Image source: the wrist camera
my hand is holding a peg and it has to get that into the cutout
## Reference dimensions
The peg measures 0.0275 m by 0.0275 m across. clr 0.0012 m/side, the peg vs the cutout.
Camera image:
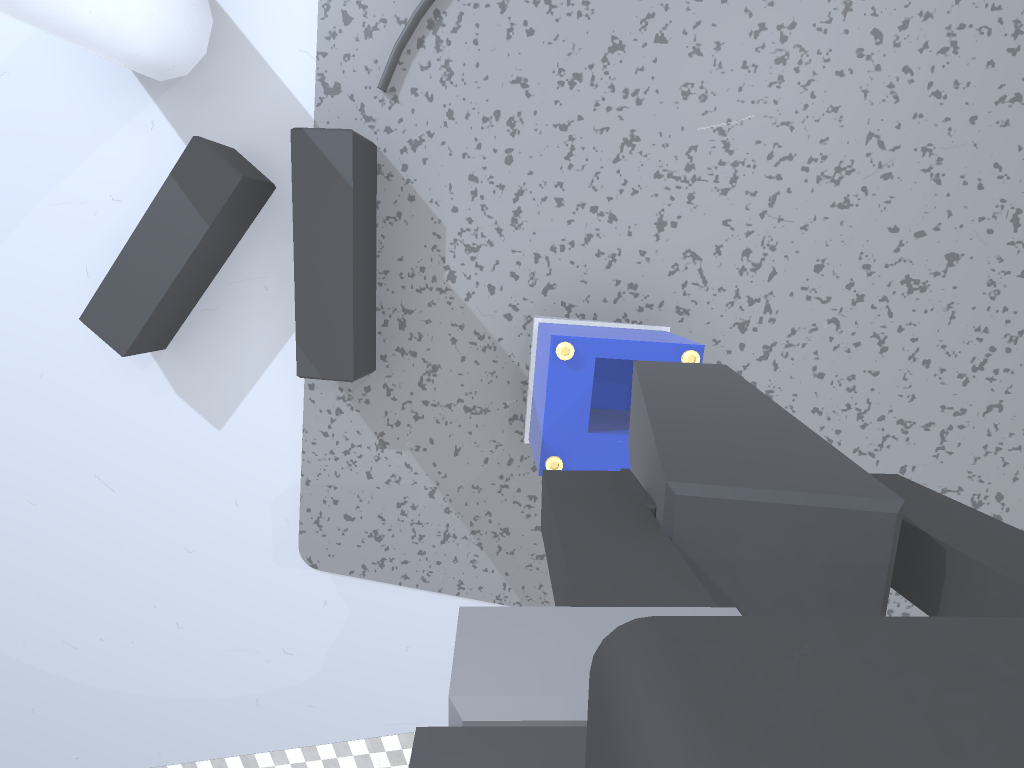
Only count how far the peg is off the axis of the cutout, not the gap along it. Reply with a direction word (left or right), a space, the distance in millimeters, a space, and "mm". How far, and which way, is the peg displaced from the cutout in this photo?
right 4.0 mm
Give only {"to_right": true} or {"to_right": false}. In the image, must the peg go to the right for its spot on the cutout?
{"to_right": false}
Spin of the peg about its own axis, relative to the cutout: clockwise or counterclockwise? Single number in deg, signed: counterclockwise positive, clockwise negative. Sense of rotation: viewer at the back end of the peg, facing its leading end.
+3
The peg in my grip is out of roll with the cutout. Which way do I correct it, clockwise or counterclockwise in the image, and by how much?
Clockwise, by 3°.
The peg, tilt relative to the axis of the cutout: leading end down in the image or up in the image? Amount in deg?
1° down
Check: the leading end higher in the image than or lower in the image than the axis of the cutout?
Higher
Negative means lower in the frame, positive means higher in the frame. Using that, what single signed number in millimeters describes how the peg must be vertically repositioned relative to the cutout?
-7.2 mm
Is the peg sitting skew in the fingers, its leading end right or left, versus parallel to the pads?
Right
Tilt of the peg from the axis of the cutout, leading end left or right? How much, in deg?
13° right
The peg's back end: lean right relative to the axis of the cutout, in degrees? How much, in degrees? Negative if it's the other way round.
-13
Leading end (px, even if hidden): [675, 404]
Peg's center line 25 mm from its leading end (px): [685, 425]
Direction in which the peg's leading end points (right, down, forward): [0.18, -0.19, 0.97]
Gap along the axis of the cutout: 38.3 mm
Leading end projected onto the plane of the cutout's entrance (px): [640, 379]
